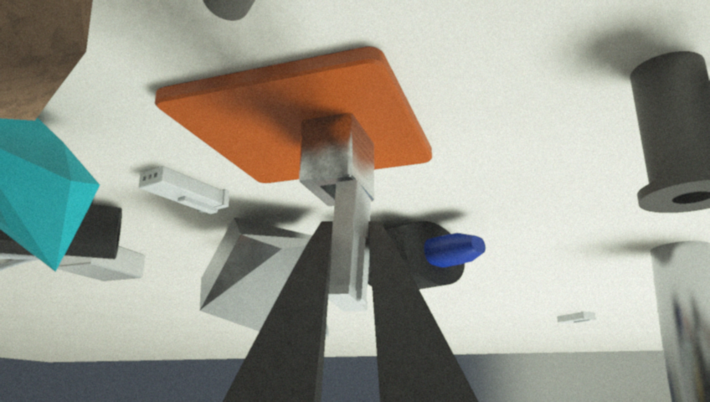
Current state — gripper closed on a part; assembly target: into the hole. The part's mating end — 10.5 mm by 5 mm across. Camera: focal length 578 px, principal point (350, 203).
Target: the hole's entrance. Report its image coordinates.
(338, 192)
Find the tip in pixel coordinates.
(354, 190)
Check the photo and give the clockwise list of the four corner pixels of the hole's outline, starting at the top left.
(319, 185), (341, 183), (356, 198), (335, 201)
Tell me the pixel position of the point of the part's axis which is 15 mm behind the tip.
(349, 252)
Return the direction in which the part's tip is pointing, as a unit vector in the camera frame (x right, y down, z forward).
[0.07, -0.90, 0.44]
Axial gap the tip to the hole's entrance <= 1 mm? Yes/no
yes
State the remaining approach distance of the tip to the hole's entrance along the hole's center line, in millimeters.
0.8 mm
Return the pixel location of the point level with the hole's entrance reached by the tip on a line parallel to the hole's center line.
(354, 187)
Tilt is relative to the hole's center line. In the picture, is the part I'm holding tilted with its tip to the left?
No
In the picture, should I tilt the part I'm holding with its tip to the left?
Yes
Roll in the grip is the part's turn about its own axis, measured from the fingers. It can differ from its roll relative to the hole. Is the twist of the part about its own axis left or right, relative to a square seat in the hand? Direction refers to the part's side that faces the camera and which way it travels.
left
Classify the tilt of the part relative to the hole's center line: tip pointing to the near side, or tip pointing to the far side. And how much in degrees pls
7 degrees to the far side
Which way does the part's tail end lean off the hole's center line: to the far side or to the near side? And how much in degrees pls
7 degrees to the near side
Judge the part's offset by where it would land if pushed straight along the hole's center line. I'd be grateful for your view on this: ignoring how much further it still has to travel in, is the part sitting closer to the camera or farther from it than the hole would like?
closer
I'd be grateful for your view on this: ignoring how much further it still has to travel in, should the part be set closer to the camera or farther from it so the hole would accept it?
farther
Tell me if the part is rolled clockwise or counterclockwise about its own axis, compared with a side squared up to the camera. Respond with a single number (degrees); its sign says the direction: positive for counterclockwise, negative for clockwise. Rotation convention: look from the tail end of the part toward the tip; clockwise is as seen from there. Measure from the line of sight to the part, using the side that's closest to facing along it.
21
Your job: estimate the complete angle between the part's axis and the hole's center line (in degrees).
8
